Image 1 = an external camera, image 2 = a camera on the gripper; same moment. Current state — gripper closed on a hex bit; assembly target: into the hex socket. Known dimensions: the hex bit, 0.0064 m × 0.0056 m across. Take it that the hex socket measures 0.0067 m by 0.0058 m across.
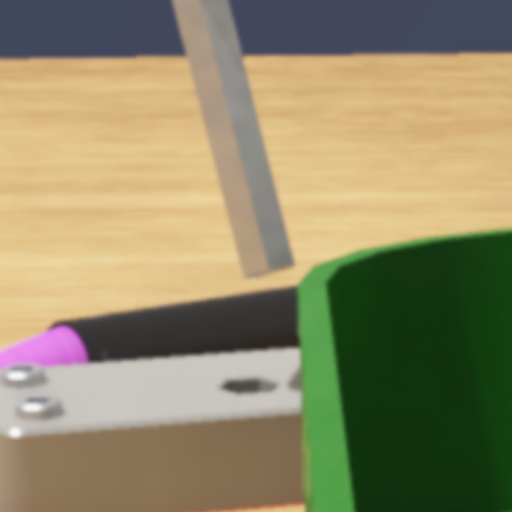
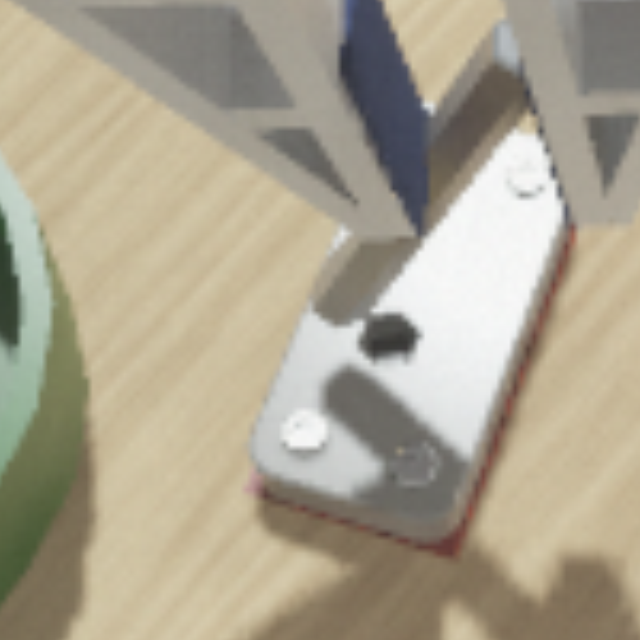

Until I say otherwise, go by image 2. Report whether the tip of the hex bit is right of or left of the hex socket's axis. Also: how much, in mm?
4.1 mm left

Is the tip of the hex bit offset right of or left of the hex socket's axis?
Left

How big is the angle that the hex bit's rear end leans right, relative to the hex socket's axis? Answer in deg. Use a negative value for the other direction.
20

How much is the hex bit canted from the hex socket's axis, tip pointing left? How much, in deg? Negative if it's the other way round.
20

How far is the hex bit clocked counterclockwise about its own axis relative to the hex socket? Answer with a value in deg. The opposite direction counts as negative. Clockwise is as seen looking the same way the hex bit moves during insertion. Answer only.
19

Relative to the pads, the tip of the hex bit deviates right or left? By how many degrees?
28 degrees left
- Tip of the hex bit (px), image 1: [270, 273]
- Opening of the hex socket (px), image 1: [249, 384]
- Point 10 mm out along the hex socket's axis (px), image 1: [248, 295]
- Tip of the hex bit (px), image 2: [338, 302]
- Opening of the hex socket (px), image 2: [388, 339]
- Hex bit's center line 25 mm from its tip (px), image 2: [412, 201]
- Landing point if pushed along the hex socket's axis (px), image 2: [349, 341]
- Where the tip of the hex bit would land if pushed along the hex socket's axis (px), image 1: [271, 393]

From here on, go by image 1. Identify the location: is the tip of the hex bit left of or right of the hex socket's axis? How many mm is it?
2.4 mm right

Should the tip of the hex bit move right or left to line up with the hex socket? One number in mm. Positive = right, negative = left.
-2.4
